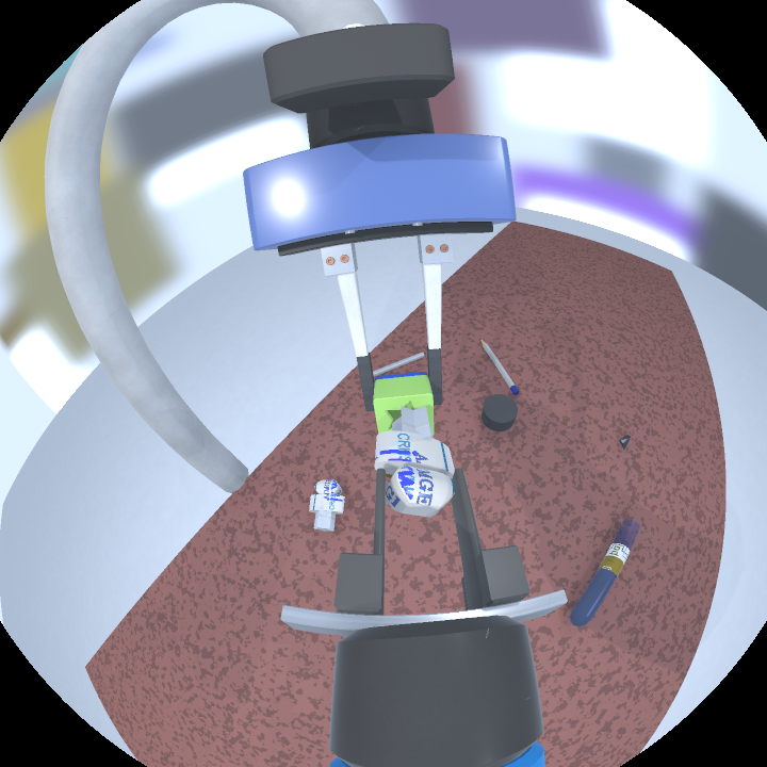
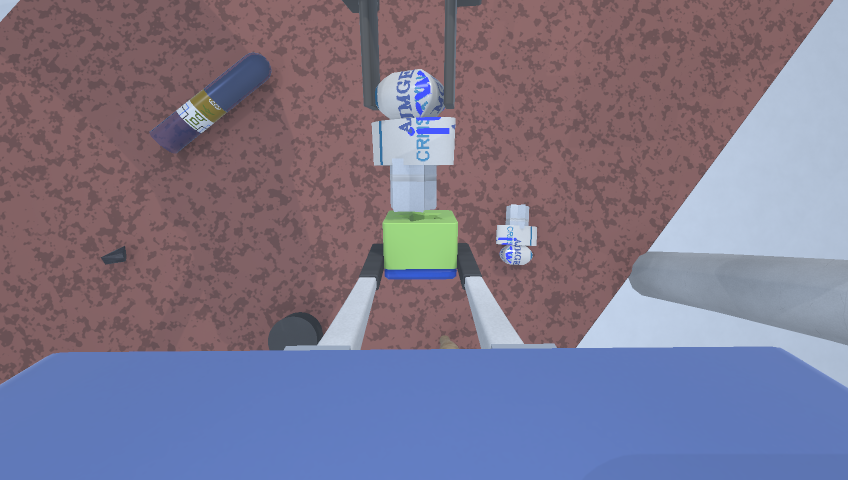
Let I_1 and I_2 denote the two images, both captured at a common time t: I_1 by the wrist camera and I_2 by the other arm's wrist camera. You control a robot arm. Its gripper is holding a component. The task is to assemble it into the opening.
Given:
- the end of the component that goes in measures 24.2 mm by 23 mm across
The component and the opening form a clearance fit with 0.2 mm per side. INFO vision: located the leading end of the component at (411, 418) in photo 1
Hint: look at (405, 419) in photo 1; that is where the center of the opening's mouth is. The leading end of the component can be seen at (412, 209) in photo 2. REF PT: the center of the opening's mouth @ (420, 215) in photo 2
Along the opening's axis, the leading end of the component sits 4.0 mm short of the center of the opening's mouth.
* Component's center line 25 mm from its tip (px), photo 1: (414, 448)
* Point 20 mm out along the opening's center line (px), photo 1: (406, 440)
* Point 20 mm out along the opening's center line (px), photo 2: (420, 177)
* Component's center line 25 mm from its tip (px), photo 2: (411, 159)
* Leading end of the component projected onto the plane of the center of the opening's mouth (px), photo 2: (412, 217)
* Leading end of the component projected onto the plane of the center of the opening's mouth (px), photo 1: (411, 414)
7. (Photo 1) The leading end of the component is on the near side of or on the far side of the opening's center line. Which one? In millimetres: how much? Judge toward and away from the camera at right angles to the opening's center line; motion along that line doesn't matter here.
3.4 mm to the near side
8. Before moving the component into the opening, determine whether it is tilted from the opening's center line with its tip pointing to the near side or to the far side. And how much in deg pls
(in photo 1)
3° to the near side
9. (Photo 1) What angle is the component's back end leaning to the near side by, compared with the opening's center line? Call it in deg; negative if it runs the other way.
-3
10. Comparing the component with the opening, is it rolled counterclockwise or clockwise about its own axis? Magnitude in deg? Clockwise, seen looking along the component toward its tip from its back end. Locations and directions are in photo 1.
26° clockwise
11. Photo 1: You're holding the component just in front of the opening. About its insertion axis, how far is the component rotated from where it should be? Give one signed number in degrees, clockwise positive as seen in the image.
+26°
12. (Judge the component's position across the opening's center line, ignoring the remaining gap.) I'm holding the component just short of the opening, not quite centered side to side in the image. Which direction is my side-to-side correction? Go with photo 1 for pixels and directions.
Leftward.
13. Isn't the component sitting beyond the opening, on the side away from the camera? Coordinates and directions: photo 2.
No
